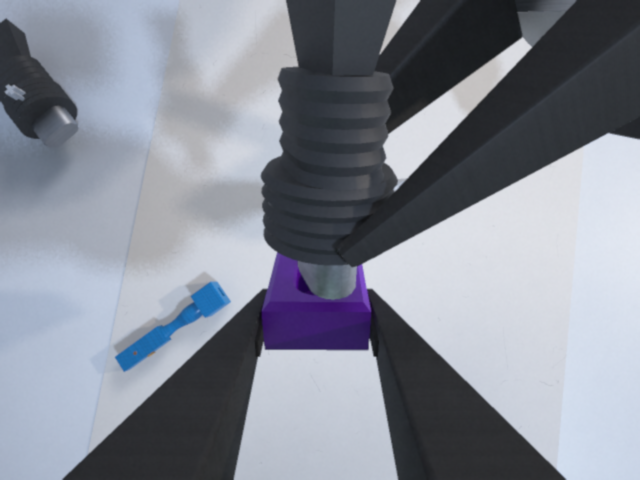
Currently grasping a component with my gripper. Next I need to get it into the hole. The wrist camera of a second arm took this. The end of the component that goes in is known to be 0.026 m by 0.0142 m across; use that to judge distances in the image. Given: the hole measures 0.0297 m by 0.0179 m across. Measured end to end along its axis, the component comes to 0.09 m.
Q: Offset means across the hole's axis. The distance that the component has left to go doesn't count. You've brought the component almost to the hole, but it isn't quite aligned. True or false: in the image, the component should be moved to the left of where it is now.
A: True
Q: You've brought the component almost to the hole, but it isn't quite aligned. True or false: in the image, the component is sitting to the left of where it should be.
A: False
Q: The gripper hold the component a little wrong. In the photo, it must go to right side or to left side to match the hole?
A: Left side
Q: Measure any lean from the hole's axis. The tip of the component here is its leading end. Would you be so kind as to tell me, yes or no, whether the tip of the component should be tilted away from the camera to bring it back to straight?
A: No
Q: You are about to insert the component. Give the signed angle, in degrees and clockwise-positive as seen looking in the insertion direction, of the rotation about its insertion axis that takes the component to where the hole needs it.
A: +20°
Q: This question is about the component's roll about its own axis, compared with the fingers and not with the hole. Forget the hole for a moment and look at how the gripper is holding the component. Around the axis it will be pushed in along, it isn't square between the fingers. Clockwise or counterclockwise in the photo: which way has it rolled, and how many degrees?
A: clockwise, 5 degrees
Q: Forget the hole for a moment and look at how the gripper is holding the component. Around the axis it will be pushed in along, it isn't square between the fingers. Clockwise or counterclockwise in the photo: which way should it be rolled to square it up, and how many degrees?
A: counterclockwise, 5 degrees
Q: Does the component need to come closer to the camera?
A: No.
